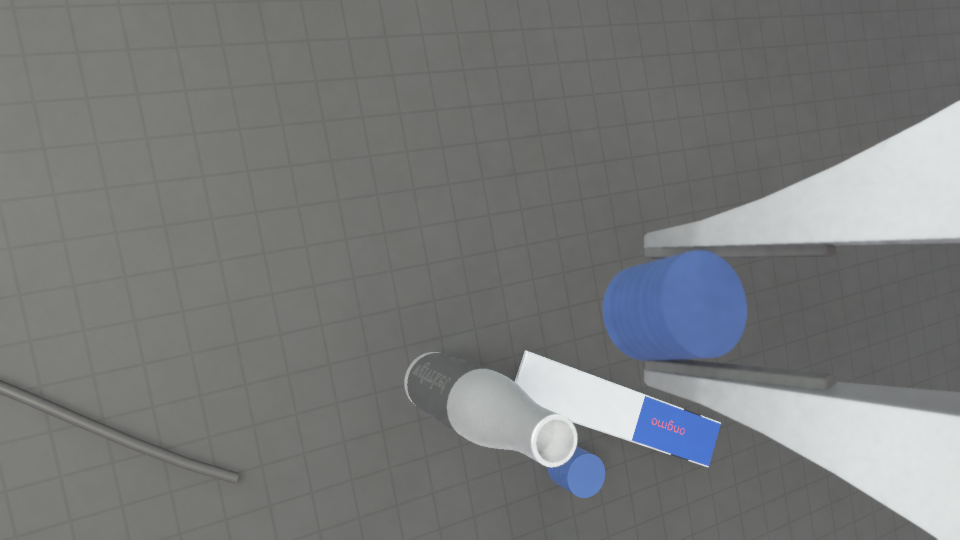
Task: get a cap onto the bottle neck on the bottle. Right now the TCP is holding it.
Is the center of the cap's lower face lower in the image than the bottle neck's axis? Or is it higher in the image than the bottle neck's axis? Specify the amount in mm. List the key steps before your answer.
Leading end at (641, 313), bottle neck at (555, 441)
Gap along the axis ≈ 39.2 mm
Pushed straight on, it lands at (538, 304)
Its miss has a component of 126.7 px toward the top of the picture
Scale that way ≈ 4.33 px/mm
Offset = 126.7 / 4.33 = 29.3 mm
Final answer: 29.3 mm higher
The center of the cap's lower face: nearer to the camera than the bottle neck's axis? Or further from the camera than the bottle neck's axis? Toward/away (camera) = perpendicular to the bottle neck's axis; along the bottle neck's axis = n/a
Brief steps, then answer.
Leading end at (641, 313), bottle neck at (555, 441)
Gap along the axis ≈ 39.2 mm
Pushed straight on, it lands at (538, 304)
Its miss has a component of 52.7 px nearer to the camera
Scale that way ≈ 3.78 px/mm
Offset = 52.7 / 3.78 = 13.9 mm
Final answer: Nearer
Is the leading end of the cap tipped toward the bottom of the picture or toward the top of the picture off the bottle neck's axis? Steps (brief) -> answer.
Leading end at (641, 313)
10 mm back along its center line: (680, 307)
If it were straight, that would be at (679, 316)
The difference has a component of 8.8 px toward the top of the picture
At about 6.15 px/mm, that's 8.8 / 6.15 = 1.4 mm
Its back end leans asin(1.4 / 10) = 8° that way, so its leading end points toward the bottom of the picture
Final answer: Down
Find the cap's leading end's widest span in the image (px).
95
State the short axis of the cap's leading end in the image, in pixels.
76
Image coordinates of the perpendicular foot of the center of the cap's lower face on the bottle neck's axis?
(662, 493)
